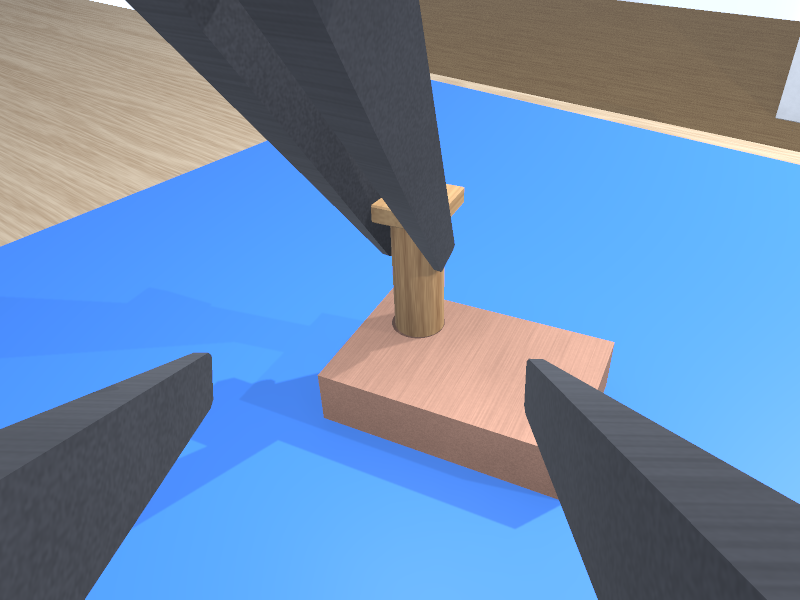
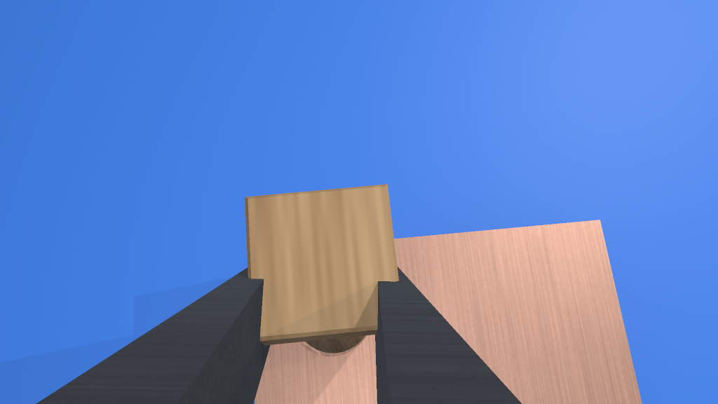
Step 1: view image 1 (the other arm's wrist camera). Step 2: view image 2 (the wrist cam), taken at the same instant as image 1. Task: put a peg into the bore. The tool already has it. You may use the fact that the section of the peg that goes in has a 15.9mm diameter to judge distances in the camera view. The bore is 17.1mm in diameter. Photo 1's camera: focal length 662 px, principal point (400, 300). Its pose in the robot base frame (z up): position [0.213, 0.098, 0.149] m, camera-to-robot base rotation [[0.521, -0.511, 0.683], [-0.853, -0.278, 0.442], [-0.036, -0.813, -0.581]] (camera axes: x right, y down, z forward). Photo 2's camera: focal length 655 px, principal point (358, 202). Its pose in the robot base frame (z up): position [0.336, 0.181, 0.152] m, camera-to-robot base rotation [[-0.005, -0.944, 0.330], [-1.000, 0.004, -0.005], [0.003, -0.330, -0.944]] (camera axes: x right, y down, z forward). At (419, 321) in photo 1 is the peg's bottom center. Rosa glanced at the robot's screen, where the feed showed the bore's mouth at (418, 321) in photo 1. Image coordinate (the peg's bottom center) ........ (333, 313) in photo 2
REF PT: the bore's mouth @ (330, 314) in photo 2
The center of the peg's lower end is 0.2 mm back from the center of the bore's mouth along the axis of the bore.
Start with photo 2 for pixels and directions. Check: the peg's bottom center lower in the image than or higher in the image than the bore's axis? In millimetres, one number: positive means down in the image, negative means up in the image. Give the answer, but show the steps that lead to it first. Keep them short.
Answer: Bottom at (333, 313), bore at (330, 314)
Gap along the axis ≈ 0.2 mm
Pushed straight in, it lands at (333, 313)
Its miss has a component of 0.1 px up in the image
Scale that way ≈ 4.87 px/mm
Offset = 0.1 / 4.87 = 0.0 mm
=> 0.0
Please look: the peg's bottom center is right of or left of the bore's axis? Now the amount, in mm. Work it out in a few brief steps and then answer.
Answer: Bottom at (333, 313), bore at (330, 314)
Gap along the axis ≈ 0.2 mm
Pushed straight in, it lands at (333, 313)
Its miss has a component of 2.5 px right
Scale that way ≈ 4.87 px/mm
Offset = 2.5 / 4.87 = 0.5 mm
=> 0.5 mm right
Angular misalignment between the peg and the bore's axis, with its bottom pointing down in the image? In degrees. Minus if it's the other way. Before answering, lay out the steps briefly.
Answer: Bottom at (333, 313)
30 mm back along its center line: (326, 282)
If it were straight, that would be at (326, 282)
The difference has a component of 0.0 px down in the image
At about 6.08 px/mm, that's 0.0 / 6.08 = 0.0 mm
Its top leans asin(0.0 / 30) = 0° that way
=> 0
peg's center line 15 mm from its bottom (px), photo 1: (418, 283)
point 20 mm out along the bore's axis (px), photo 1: (416, 270)
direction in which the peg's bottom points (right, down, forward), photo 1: [0.04, 0.81, 0.58]
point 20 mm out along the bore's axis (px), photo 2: (326, 294)
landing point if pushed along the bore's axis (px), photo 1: (419, 322)
